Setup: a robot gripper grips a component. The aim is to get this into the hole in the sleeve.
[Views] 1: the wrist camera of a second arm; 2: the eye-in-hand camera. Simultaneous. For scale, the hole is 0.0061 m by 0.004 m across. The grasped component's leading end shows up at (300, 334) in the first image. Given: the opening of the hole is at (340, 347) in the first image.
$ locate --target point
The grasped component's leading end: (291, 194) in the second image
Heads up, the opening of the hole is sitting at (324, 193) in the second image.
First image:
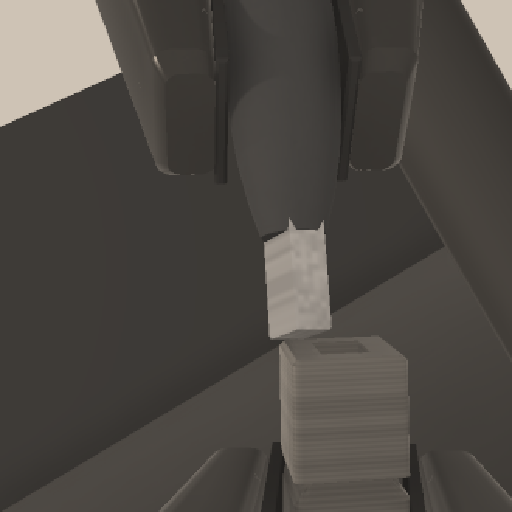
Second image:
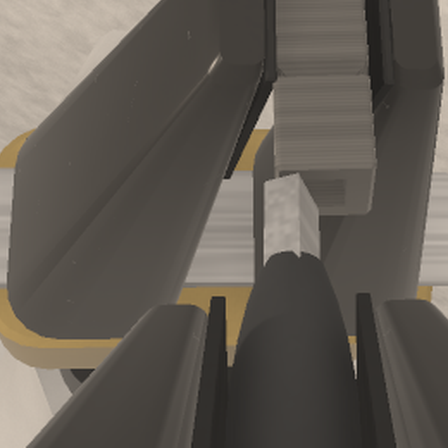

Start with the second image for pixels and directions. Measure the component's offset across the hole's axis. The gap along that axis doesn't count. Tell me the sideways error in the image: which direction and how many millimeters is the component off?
Left, 3 mm
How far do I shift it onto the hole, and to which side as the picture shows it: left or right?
3 mm to the right
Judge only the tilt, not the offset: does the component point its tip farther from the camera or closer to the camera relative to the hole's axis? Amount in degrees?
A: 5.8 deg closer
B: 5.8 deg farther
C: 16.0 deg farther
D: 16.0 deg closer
C
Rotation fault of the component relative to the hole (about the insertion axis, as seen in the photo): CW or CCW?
CCW
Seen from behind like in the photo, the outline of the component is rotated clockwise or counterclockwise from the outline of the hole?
counterclockwise
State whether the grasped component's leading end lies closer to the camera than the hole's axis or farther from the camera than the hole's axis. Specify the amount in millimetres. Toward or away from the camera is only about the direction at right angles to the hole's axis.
closer, 2 mm
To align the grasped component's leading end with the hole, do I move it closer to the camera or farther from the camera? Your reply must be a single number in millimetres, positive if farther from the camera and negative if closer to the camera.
+2
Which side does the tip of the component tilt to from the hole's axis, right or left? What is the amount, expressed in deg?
right, 0.8 deg
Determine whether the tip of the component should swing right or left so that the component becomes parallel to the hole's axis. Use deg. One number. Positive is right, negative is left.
-0.8
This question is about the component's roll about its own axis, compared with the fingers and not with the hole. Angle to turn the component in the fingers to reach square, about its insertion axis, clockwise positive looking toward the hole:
+19.6°
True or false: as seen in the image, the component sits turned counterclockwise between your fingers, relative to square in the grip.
True
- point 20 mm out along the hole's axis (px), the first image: (335, 106)
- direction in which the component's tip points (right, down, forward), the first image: [0.08, 0.95, -0.29]
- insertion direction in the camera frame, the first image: [0.02, 1.00, -0.02]
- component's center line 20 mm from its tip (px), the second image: (293, 394)
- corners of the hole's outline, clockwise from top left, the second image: (303, 180), (347, 179), (345, 206), (303, 207)
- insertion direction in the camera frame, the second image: [-0.03, -0.82, 0.58]
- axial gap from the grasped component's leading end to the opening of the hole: 1 mm
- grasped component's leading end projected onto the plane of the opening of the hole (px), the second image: (291, 185)
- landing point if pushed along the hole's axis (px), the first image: (300, 345)
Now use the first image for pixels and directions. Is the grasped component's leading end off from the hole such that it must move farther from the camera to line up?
no
